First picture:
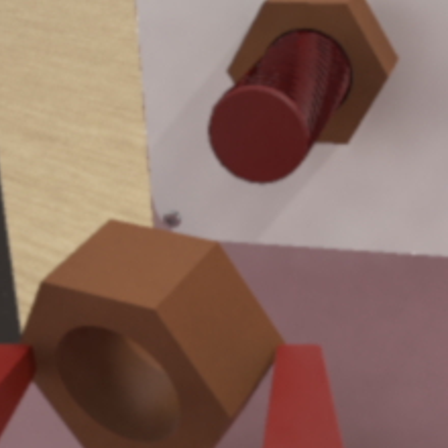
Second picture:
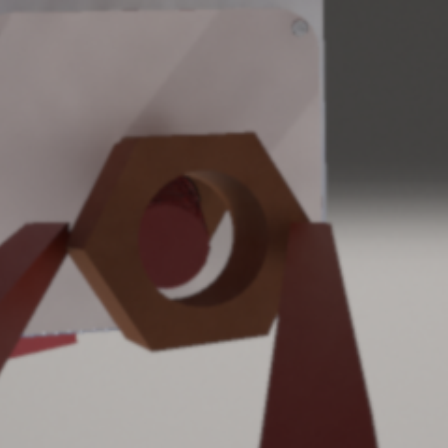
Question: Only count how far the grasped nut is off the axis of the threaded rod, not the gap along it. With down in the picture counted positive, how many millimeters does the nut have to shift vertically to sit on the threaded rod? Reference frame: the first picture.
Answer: -13.4 mm
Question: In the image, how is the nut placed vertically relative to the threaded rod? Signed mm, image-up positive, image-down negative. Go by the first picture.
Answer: -13.4 mm
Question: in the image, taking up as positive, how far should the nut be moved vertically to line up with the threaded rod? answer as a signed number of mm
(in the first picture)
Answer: +13.4 mm
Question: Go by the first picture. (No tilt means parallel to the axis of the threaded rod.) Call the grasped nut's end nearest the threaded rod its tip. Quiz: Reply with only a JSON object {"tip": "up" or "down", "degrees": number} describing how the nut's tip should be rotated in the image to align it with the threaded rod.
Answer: {"tip": "down", "degrees": 11}
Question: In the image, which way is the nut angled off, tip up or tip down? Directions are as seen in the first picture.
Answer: Tip up
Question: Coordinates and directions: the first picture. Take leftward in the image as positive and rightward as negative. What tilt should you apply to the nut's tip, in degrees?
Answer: 14°
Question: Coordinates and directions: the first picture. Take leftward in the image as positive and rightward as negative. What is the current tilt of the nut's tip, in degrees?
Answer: -14°
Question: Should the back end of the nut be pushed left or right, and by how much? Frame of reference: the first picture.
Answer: Right, 14°
